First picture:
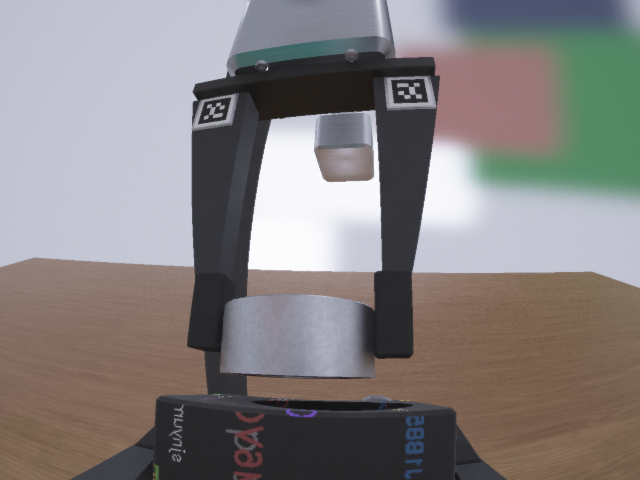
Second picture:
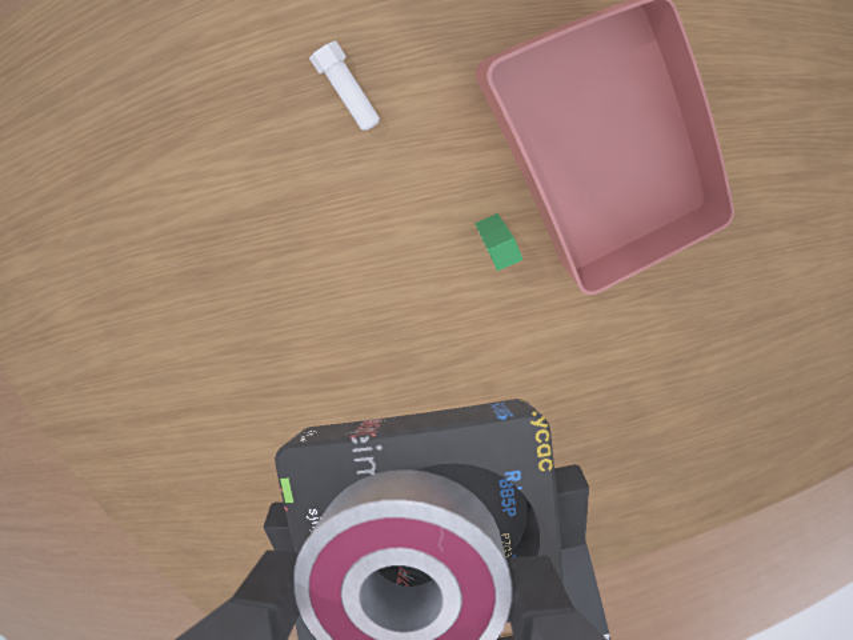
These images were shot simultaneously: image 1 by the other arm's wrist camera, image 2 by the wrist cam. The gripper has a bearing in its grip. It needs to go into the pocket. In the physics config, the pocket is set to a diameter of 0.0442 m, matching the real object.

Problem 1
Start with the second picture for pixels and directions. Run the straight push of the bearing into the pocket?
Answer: Not yet. Shift the bearing 10.3 mm right and 0.6 mm to the far side. Then guide it straight in.
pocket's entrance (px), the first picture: x=332, y=405
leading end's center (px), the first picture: x=297, y=377
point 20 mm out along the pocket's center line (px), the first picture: x=334, y=334
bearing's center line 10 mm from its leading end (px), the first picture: x=298, y=343
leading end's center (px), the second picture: x=408, y=556
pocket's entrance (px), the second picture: x=451, y=546
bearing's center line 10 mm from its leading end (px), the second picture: x=404, y=577
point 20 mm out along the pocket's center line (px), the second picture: x=453, y=587
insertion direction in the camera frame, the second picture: [0.03, 0.00, 1.00]
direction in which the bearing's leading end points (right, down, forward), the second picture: [0.04, 0.00, 1.00]
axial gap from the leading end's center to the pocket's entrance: 7.5 mm
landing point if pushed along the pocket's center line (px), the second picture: x=409, y=543
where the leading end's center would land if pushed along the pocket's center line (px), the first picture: x=296, y=403
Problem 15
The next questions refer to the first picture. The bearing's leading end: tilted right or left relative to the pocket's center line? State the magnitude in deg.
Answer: 1 degree right
